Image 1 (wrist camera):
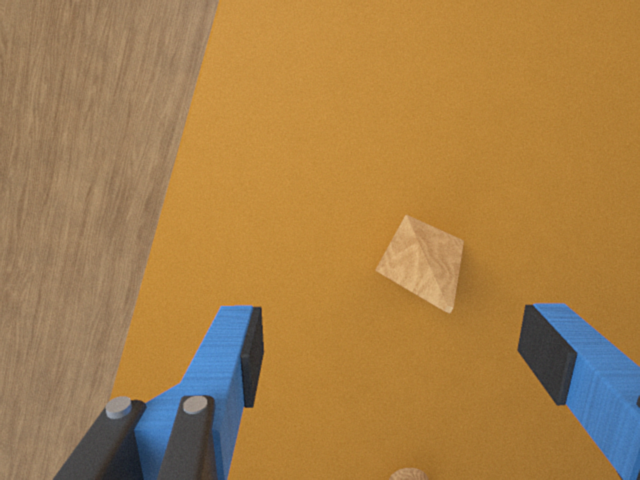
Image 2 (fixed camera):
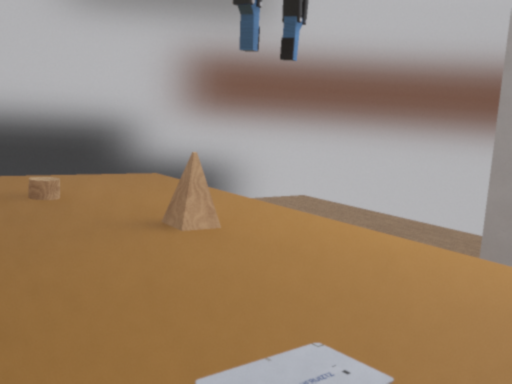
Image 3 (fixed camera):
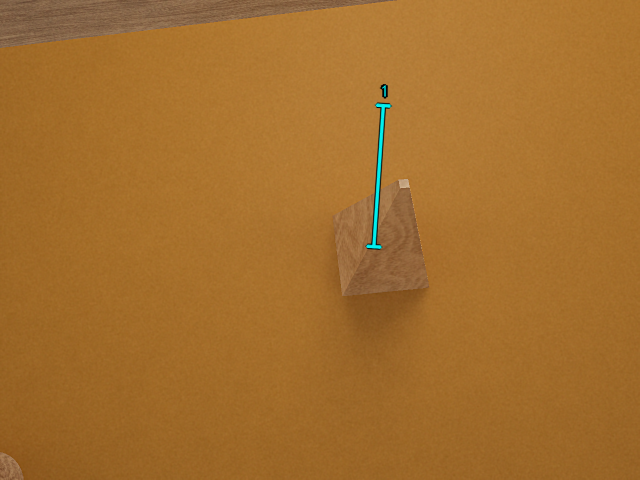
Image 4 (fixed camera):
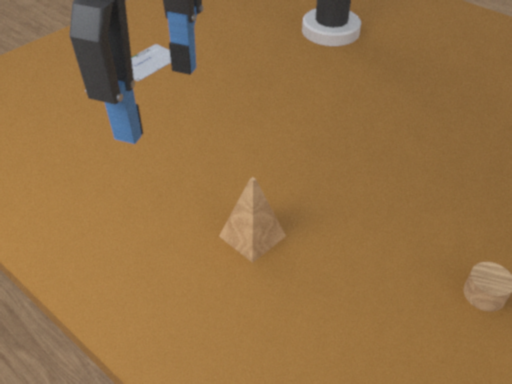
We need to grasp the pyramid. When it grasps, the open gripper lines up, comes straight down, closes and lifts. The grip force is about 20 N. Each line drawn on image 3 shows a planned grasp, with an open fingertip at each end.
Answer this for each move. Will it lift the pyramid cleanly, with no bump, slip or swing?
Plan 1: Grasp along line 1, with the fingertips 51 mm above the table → Yes.
